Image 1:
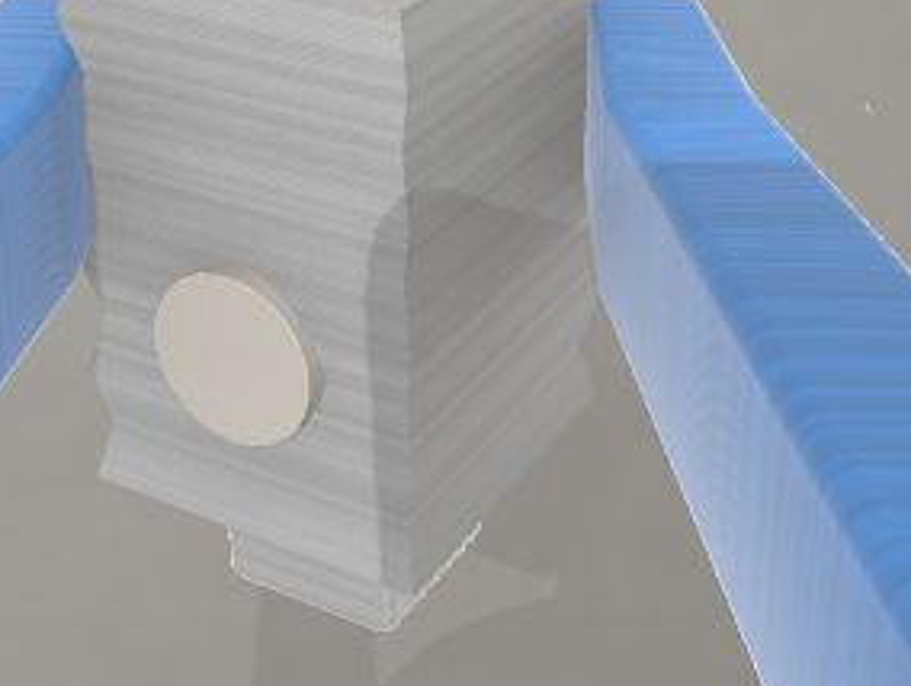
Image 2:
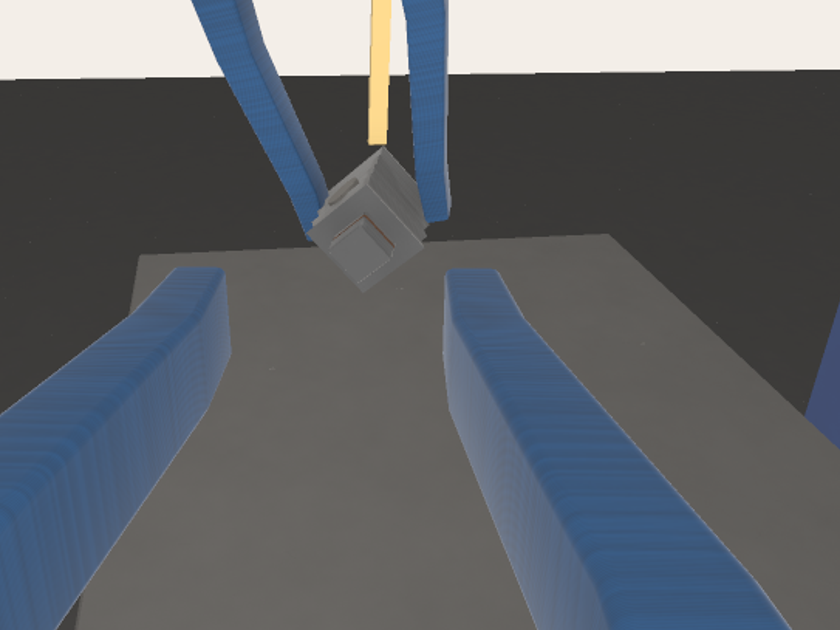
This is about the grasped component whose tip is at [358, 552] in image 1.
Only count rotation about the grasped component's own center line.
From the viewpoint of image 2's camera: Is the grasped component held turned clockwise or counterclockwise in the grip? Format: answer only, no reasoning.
Counterclockwise

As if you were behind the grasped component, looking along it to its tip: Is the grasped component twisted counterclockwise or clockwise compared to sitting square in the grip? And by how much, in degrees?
Clockwise, 29 deg

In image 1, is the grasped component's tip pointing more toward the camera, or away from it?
Away

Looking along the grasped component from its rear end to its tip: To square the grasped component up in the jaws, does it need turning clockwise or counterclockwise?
Counterclockwise

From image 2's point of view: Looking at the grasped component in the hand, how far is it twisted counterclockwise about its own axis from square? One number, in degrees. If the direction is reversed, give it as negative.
29
